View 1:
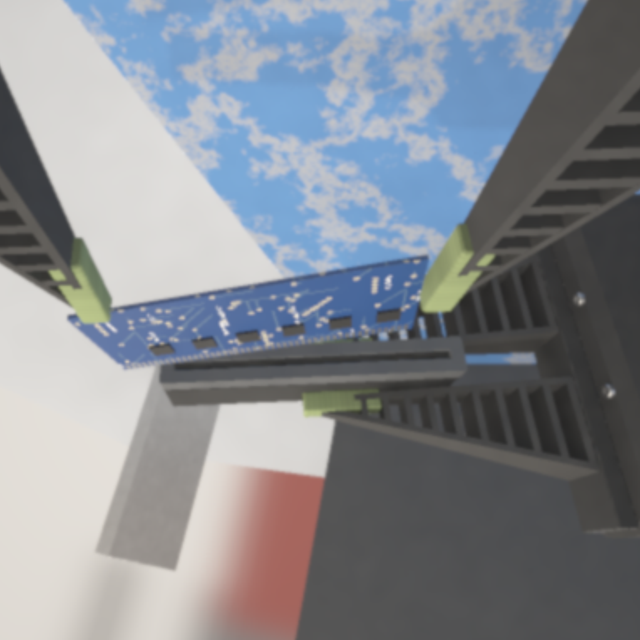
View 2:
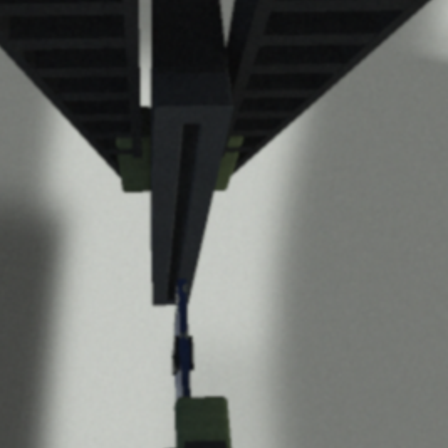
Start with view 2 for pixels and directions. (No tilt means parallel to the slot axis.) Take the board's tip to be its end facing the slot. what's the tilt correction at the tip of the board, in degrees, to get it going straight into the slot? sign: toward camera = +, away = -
-9°
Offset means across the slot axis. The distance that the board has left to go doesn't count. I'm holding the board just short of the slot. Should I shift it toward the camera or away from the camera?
I should shift it toward the camera.
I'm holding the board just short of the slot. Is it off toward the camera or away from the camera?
It's off away from the camera.
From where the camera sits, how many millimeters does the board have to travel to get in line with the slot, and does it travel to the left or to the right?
0.9 mm, to the right
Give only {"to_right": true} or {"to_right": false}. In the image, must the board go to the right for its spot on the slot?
{"to_right": true}
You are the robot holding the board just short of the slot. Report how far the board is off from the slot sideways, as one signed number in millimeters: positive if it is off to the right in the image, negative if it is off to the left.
-0.9 mm
